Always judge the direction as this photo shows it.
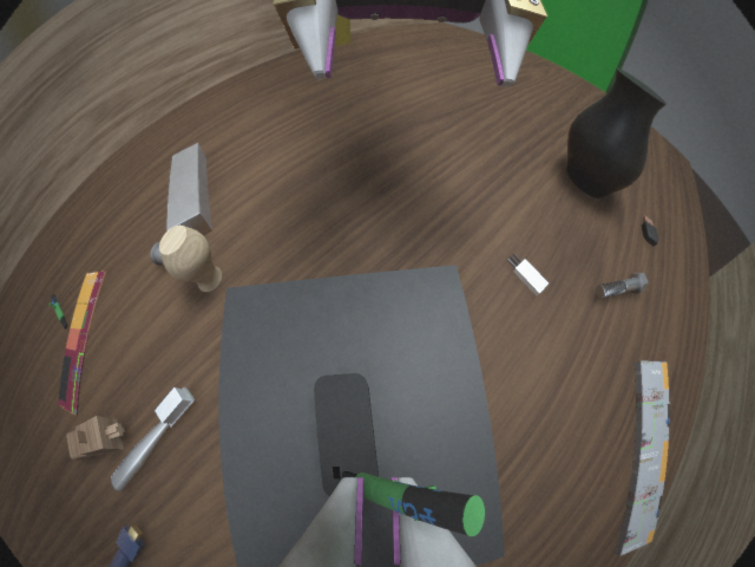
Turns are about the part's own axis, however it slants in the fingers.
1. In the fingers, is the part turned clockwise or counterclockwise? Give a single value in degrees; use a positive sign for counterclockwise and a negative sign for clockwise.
1

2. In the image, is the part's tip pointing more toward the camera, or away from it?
Away
